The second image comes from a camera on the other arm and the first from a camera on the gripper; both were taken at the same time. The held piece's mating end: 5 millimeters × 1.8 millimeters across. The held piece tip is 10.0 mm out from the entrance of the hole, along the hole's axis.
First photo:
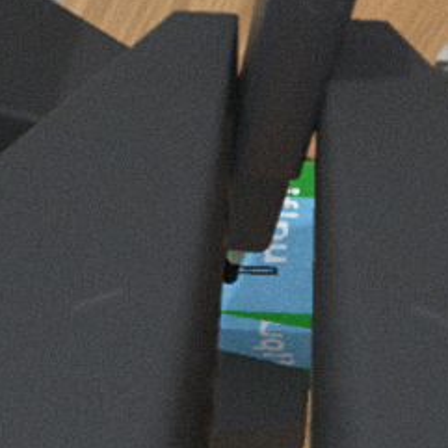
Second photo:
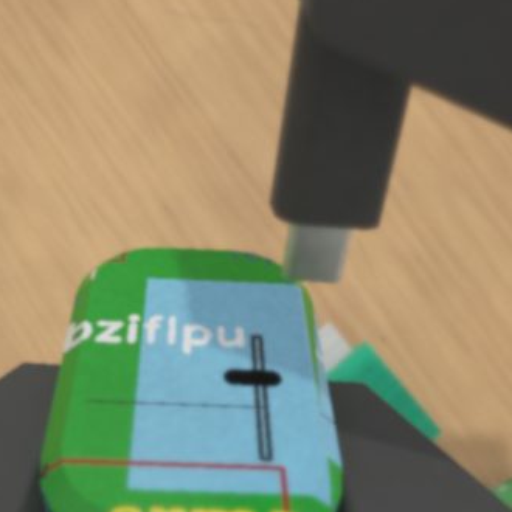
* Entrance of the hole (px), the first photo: [231, 264]
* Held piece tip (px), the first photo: [237, 244]
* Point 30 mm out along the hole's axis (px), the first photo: [205, 91]
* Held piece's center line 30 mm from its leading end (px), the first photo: [284, 61]
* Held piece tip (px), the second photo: [311, 277]
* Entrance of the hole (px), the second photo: [252, 377]
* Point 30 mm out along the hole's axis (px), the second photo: [302, 34]
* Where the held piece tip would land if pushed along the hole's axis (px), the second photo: [293, 363]
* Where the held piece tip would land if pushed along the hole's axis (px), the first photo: [244, 294]
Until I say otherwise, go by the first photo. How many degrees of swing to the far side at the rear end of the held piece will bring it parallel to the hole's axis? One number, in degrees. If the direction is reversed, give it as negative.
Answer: 6
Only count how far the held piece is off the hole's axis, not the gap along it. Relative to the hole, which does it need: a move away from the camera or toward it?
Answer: away
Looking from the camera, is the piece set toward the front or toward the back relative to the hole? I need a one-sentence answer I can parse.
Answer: It is set toward the front.
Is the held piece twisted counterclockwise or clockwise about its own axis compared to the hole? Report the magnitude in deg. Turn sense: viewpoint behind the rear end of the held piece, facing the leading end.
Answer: Counterclockwise, 2°
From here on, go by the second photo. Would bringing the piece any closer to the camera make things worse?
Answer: No
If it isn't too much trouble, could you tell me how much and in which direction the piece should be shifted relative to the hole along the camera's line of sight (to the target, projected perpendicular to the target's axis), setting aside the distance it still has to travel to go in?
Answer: 2.6 mm toward the camera
